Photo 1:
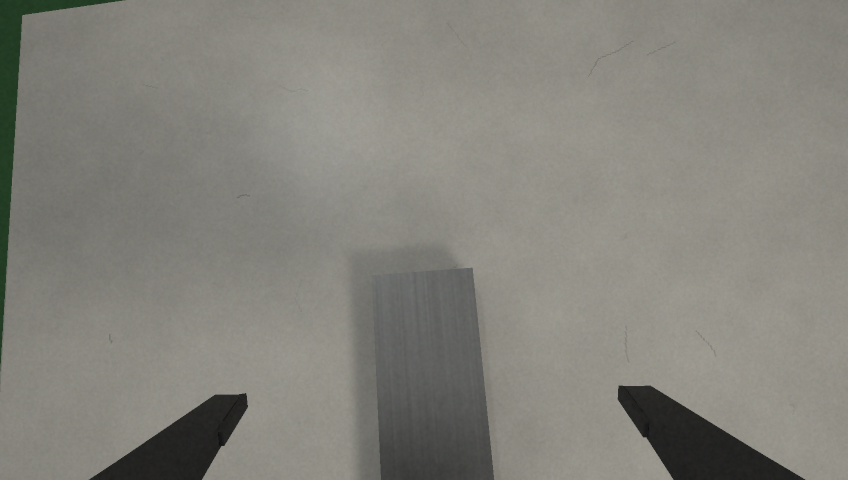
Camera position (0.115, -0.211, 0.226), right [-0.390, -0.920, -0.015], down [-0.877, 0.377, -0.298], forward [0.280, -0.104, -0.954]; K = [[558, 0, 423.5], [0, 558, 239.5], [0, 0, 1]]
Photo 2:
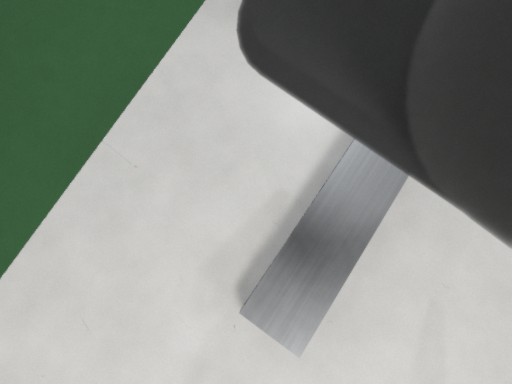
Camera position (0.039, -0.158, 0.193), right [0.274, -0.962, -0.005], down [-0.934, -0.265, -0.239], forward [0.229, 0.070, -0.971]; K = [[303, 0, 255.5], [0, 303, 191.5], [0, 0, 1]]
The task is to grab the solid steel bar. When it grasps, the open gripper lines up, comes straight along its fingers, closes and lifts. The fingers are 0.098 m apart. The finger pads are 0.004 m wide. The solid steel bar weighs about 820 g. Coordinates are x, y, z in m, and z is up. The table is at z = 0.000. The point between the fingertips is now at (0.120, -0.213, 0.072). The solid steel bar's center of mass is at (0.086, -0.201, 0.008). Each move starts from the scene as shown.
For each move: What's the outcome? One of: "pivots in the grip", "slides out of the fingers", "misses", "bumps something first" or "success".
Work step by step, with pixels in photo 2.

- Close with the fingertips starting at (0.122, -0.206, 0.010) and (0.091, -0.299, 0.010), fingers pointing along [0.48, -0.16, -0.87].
Open fingertips: (364, 158) and (510, 246)
Their height above the table: 0.010 m
Way in: a finger hits the solid steel bar at (363, 162).
Answer: bumps something first

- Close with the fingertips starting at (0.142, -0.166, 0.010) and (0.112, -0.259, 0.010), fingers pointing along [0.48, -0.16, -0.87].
Open fingertips: (311, 114) and (446, 195)
Their height above the table: 0.010 m
Way in: clear.
The fingers overlap it by 0.008 m from their tips.
Width at the pads: 0.038 m
Once gripped, the pads press on it head-on.
Weight: about 820 g
Center of mass: (345, 211)
That's more twist than the pads can resist.
Answer: pivots in the grip

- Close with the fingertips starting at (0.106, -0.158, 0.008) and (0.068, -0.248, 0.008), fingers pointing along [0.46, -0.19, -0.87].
Open fingertips: (285, 163) and (416, 260)
Their height above the table: 0.008 m
Way in: clear.
The fingers overlap it by 0.011 m from their tips.
Width at the pads: 0.039 m
Once gripped, the pads press on it head-on.
Weight: about 820 g
Center of mass: (345, 211)
The pads can hold that.
Answer: success
